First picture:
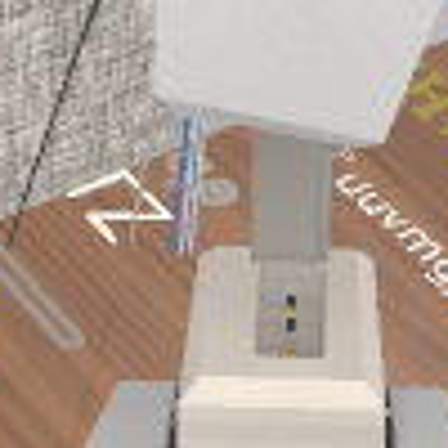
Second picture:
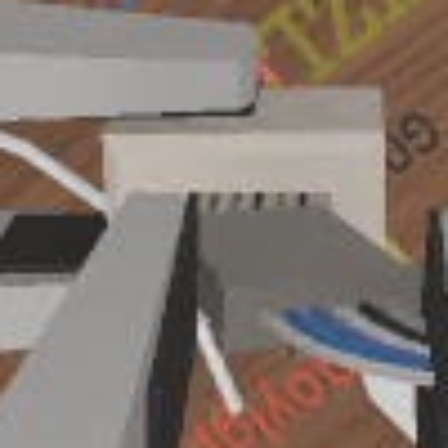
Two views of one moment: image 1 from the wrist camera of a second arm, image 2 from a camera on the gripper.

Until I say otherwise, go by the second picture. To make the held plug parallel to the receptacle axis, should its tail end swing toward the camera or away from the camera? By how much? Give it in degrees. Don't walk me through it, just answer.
5 degrees away
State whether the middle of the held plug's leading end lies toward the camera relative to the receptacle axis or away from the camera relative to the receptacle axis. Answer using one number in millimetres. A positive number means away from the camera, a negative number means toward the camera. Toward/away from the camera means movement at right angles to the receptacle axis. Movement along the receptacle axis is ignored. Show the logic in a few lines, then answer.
The second picture: leading end at [242, 234], receptacle at [243, 220]
The first picture: leading end at [291, 262], receptacle at [290, 308]
Let g be the gap along the axis, d the offset away from the second picture's camera, and s the offset to the right in the second picture
s ≈ 0.1 mm
In the second picture it looks 1.2 mm out along the axis: 0.34 g + 0.94 d = 1.2
In the first picture it looks 3.3 mm out along the axis: 0.9 g - 0.09 d + 0.43 s = 3.3
Solving: g = 3.6 mm, d = 0.0 mm
Final answer: 0.0
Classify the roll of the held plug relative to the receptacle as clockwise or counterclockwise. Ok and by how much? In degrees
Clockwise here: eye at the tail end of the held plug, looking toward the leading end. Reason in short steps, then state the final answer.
Across its leading end, its midline runs from [241, 260] to [243, 209]
Matched to the receptacle, that would run from [243, 259] to [241, 209]
So it's rolled about 5° clockwise
Final answer: 5 degrees clockwise
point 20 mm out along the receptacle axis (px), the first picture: [297, 42]
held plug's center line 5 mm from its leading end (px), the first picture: [293, 192]
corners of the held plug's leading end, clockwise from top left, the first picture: [249, 262], [270, 260], [329, 262], [316, 263]
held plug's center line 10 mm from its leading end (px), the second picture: [286, 273]
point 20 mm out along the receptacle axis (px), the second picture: [227, 310]
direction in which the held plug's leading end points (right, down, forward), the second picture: [-0.36, -0.23, 0.90]
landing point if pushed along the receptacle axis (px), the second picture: [244, 220]
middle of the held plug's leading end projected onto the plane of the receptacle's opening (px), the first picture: [290, 307]
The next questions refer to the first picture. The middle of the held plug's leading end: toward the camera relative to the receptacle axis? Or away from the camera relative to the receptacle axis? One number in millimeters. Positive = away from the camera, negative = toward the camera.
+0.1
